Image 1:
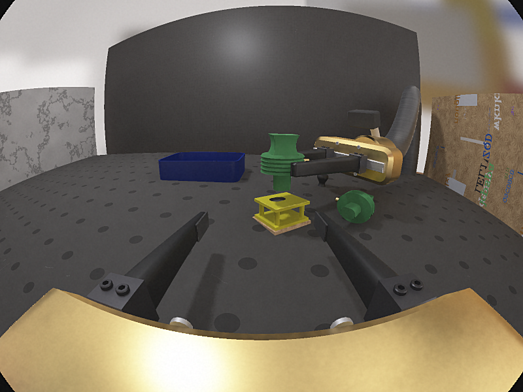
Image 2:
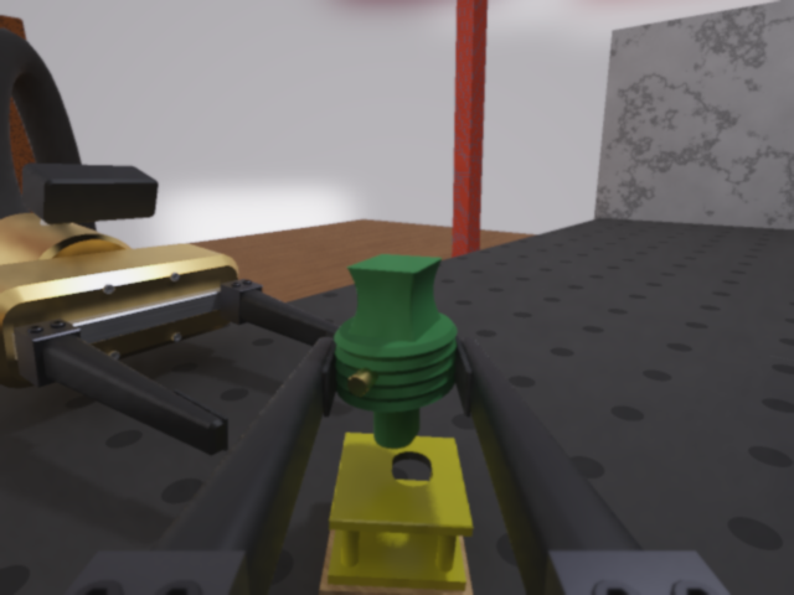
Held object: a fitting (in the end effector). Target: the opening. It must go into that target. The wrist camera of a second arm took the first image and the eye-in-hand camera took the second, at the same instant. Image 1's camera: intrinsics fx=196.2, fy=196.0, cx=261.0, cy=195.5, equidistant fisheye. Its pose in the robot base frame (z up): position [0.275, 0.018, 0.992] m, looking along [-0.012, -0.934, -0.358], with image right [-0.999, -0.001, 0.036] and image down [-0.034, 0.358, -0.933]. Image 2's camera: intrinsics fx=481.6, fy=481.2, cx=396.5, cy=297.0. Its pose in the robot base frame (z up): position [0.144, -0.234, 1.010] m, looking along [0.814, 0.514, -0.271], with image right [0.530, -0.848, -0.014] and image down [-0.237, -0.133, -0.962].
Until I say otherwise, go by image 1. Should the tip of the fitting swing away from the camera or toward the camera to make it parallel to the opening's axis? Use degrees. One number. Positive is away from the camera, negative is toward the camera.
-4

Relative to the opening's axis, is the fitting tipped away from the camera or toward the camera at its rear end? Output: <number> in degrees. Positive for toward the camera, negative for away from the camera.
4

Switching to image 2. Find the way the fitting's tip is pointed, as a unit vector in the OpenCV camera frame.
[0.00, 0.97, 0.24]

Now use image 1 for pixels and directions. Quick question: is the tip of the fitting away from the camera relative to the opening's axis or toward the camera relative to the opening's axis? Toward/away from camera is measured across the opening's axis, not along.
toward

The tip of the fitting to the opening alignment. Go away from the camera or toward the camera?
away

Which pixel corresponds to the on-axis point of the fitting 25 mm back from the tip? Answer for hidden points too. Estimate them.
[282, 164]

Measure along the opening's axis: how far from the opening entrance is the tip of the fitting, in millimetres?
12 mm

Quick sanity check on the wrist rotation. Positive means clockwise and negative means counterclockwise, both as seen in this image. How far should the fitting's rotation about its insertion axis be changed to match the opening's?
-21°

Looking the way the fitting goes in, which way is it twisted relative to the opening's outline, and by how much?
Clockwise, 21°

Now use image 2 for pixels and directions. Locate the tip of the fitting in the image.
[397, 434]

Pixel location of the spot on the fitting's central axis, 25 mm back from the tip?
[397, 357]

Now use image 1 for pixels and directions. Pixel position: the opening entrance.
[277, 199]

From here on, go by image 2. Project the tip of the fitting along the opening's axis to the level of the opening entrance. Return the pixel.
[394, 468]

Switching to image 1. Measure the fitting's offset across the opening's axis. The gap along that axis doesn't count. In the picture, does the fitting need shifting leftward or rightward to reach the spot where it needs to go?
It needs shifting leftward.

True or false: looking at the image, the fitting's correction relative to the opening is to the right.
False

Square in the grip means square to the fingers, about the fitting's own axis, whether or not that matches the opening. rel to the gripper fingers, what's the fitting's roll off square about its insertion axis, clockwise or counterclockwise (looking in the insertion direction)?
clockwise

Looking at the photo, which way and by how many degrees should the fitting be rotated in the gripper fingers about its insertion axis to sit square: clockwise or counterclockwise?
counterclockwise, 21°

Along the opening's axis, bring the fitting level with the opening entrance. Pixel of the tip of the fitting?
[281, 200]

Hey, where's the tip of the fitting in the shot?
[281, 189]

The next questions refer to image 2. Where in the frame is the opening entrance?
[412, 467]

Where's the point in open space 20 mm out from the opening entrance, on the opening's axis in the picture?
[416, 410]

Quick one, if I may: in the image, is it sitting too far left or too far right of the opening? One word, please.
left

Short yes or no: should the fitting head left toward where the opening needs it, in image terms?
No
